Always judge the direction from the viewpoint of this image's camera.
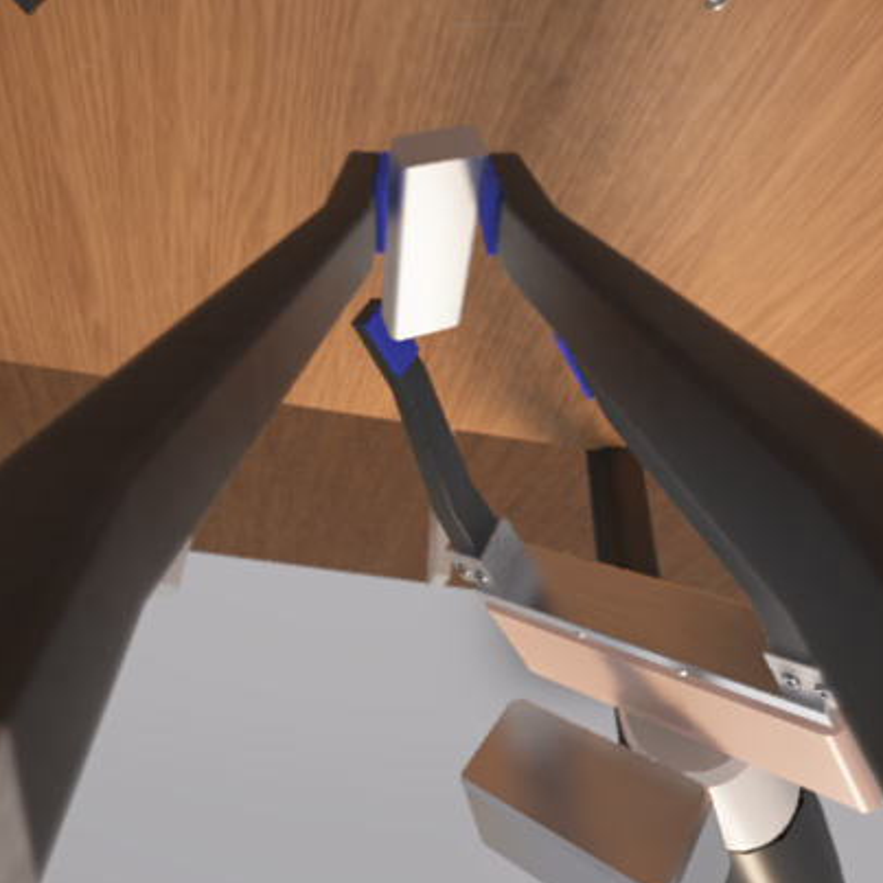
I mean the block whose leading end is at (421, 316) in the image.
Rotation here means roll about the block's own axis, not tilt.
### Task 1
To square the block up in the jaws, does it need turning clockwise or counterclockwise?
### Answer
clockwise
